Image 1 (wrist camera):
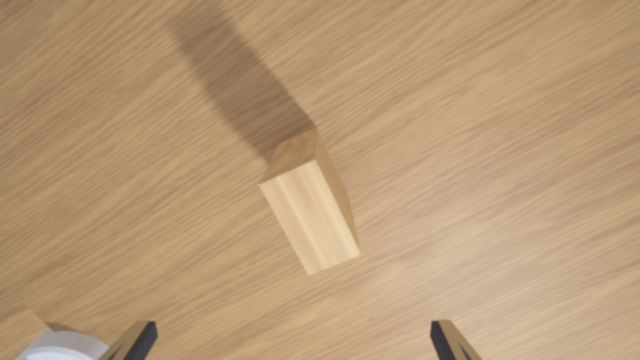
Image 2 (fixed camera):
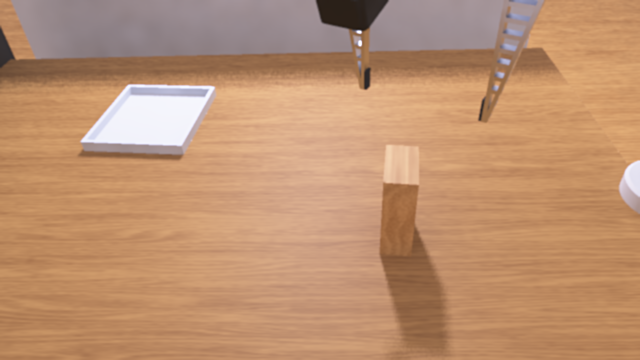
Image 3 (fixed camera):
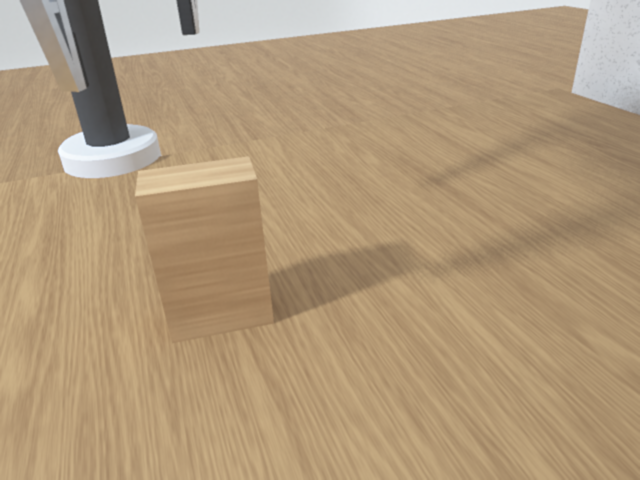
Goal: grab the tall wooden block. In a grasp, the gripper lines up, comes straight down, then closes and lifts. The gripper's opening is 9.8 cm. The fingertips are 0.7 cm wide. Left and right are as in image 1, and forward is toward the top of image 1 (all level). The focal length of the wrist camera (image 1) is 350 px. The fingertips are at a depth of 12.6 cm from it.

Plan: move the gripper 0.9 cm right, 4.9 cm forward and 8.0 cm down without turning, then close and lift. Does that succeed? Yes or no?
No
